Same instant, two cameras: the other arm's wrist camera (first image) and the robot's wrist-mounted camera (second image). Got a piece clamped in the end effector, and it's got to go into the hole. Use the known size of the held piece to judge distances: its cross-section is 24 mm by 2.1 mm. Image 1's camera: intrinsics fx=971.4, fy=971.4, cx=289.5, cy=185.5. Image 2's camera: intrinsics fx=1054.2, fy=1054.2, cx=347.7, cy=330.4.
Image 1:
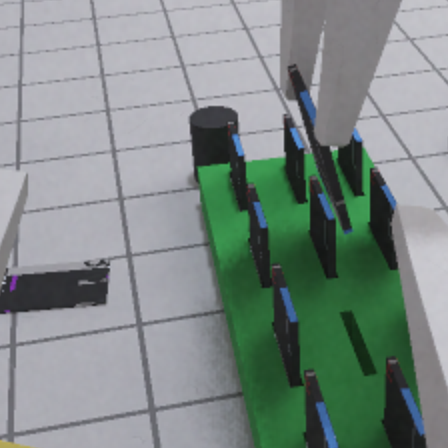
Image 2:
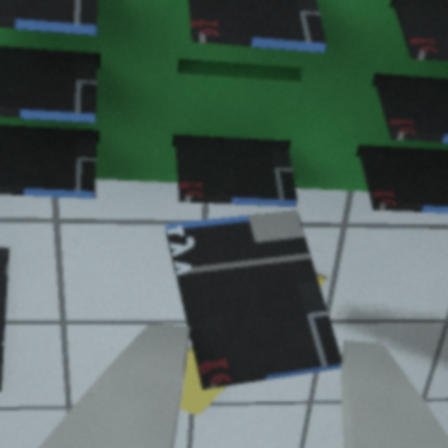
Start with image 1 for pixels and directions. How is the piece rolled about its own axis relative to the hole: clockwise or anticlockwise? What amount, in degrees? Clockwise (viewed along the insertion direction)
Anticlockwise, 1°
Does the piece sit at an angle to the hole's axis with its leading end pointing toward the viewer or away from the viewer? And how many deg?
Away, 13°
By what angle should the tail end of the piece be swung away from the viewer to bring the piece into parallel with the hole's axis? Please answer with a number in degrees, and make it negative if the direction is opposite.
13
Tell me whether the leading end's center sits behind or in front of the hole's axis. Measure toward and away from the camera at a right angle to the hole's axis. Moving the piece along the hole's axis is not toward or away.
Behind
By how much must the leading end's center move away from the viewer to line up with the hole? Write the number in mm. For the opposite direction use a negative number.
-3.0
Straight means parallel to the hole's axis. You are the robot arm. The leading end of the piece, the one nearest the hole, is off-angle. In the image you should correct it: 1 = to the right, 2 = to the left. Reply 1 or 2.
2
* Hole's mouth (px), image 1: (357, 341)
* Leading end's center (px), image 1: (334, 199)
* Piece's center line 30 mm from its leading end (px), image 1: (306, 102)
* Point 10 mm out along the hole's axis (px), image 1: (357, 310)
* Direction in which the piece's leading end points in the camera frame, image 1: [0.23, 0.70, 0.67]
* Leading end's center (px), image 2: (232, 219)
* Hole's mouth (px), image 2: (240, 70)
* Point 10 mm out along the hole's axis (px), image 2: (244, 99)
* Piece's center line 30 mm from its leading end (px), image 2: (271, 366)
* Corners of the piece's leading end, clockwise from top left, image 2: (165, 223), (297, 209), (295, 215), (164, 230)
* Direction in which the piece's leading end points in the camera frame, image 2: [-0.26, -0.86, 0.43]
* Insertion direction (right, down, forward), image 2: [-0.15, -0.73, 0.67]
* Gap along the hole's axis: 40.5 mm
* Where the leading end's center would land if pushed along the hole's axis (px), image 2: (217, 89)
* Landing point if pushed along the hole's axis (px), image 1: (335, 334)
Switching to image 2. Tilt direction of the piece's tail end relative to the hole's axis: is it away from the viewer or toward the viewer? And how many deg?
Away, 16°
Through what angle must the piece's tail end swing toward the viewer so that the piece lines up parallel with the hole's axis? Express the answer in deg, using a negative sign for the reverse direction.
16
